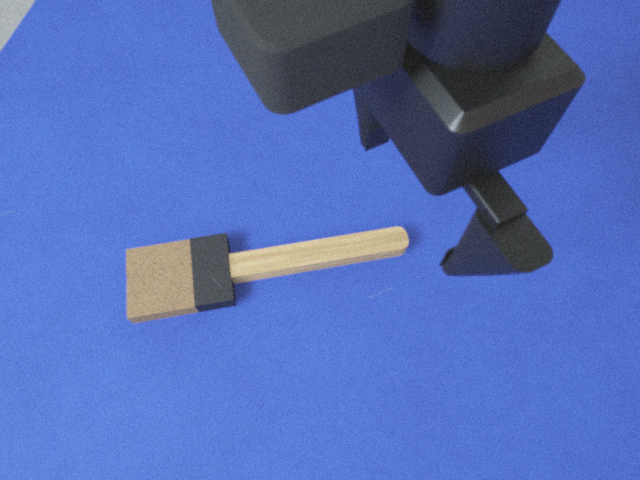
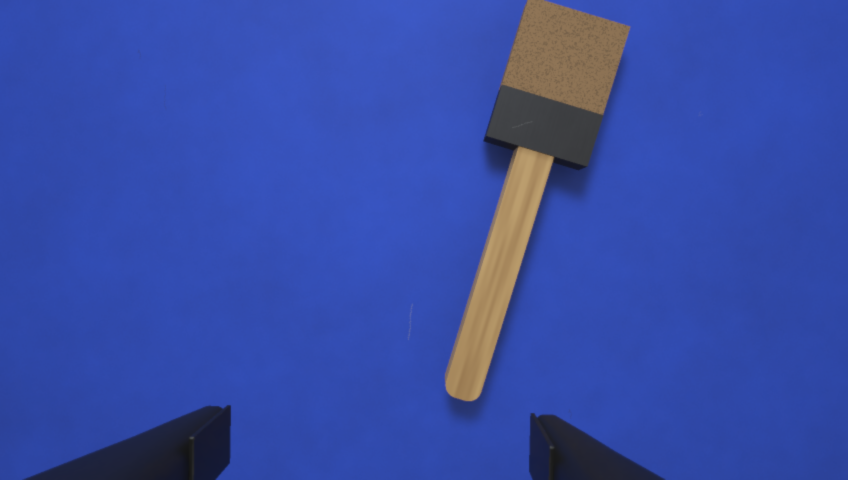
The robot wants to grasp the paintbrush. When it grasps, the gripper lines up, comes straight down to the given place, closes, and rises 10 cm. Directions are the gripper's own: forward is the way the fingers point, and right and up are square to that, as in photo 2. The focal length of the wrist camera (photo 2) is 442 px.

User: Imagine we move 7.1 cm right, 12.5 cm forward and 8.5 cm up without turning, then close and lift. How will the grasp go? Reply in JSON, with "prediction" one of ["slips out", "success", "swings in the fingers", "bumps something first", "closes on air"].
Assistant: {"prediction": "success"}
